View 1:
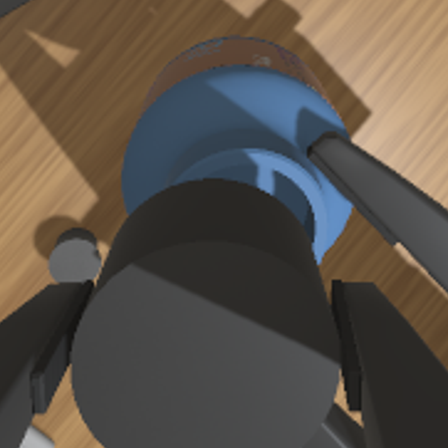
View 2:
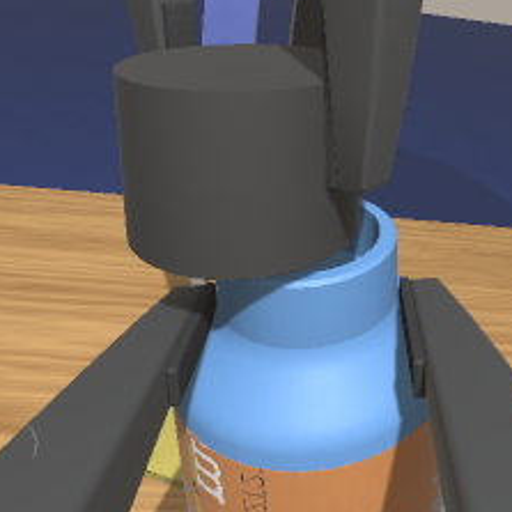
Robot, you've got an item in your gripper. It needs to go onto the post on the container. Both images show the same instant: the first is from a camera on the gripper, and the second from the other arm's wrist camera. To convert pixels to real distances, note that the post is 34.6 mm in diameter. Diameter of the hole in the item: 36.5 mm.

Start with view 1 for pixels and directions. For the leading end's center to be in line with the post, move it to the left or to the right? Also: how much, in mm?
right, 6.7 mm
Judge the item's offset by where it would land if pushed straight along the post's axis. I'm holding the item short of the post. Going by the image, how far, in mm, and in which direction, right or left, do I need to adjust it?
6.7 mm, right
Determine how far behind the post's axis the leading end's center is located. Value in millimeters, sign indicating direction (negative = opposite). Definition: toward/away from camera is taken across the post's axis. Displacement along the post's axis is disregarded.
+8.4
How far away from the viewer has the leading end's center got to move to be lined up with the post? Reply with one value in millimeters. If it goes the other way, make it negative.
-8.4
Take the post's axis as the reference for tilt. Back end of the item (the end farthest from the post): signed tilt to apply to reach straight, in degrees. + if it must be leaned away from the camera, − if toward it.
4°
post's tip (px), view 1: (244, 231)
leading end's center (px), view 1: (212, 278)
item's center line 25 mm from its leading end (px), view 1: (208, 350)
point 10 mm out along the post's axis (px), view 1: (246, 256)
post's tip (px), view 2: (305, 230)
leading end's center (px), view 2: (246, 222)
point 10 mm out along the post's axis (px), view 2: (302, 182)
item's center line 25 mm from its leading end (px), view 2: (242, 90)
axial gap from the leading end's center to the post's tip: 3.0 mm
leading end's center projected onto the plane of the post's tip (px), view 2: (247, 236)
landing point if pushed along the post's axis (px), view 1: (212, 270)
